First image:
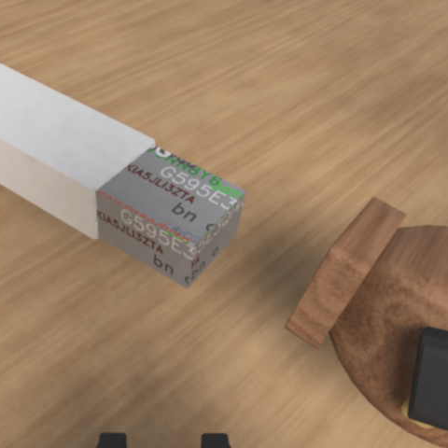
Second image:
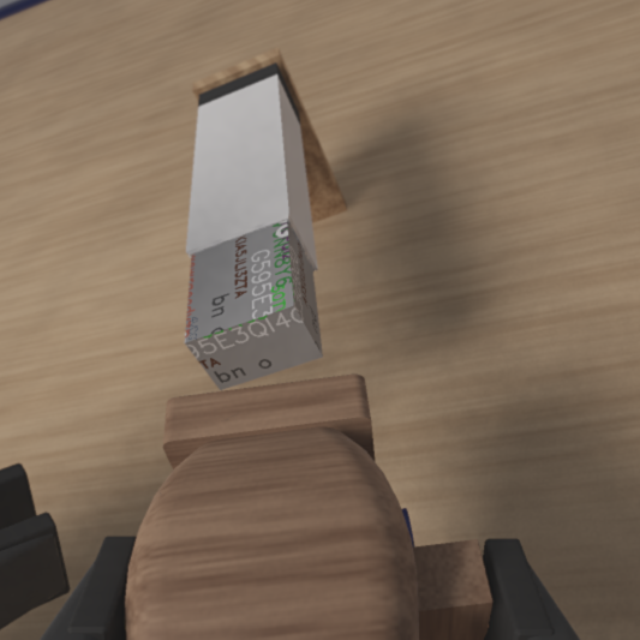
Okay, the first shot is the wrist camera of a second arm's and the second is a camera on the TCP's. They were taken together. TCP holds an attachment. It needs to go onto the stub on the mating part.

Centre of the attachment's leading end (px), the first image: (330, 260)
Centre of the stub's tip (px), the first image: (217, 239)
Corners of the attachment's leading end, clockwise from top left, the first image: (375, 194), (329, 269), (281, 330), (330, 246)
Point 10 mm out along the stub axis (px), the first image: (251, 258)
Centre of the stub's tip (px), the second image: (255, 350)
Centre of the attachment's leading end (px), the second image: (275, 427)
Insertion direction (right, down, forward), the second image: [-0.08, -0.68, 0.73]
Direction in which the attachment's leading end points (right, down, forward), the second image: [-0.08, -0.73, 0.68]
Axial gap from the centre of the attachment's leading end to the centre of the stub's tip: 26.9 mm
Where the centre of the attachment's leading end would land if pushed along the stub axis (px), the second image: (270, 322)
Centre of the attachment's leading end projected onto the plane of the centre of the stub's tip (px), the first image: (232, 210)
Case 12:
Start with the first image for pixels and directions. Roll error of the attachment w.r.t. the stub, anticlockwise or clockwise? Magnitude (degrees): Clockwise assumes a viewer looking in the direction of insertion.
15 degrees clockwise
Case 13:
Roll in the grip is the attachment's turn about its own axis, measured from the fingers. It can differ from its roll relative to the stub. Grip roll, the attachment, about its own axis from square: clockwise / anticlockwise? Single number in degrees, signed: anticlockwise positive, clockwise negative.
7
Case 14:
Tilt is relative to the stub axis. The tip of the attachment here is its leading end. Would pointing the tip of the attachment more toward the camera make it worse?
Yes
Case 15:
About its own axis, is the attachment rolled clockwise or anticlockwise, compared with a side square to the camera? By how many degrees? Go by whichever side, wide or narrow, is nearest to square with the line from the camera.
31 degrees anticlockwise
